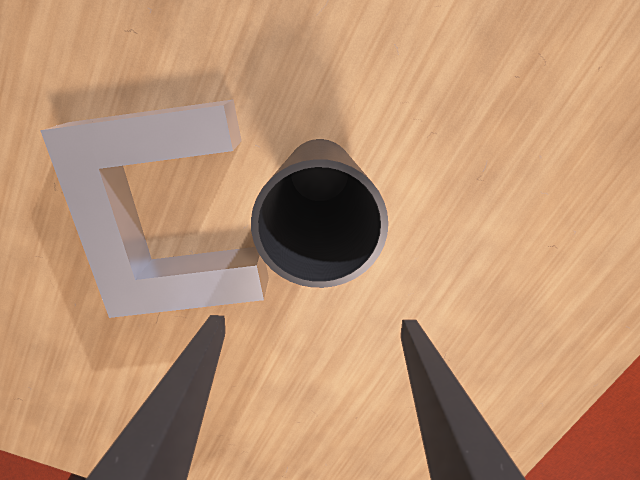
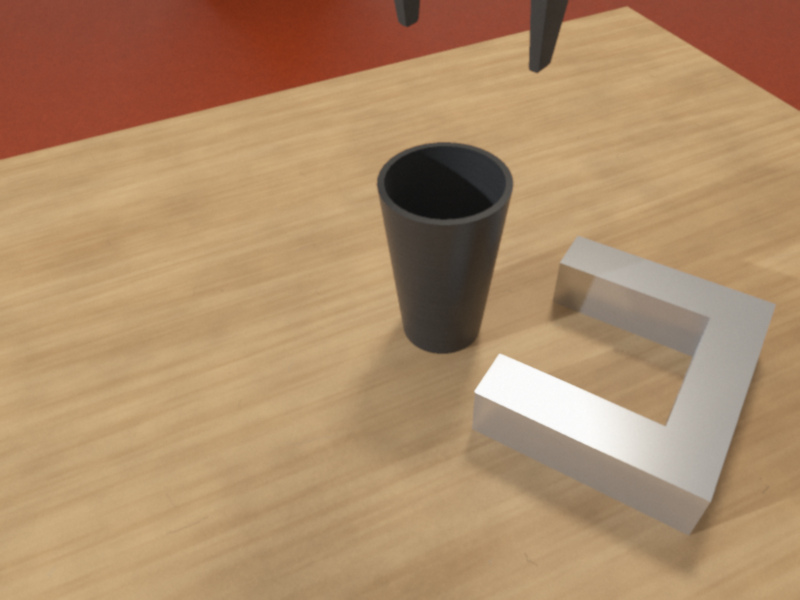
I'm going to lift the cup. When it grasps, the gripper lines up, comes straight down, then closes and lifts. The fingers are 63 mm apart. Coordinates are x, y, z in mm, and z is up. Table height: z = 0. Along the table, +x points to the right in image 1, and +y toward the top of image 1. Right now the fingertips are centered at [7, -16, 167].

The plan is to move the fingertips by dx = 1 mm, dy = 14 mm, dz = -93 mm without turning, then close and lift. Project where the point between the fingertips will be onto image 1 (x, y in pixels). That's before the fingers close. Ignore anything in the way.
[318, 205]

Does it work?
No

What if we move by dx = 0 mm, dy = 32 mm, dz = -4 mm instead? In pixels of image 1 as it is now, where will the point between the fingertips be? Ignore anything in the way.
[312, 239]

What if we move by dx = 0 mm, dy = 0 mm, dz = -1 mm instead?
[313, 324]

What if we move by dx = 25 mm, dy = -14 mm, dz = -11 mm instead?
[377, 339]

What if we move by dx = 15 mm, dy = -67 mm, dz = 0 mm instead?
[350, 461]
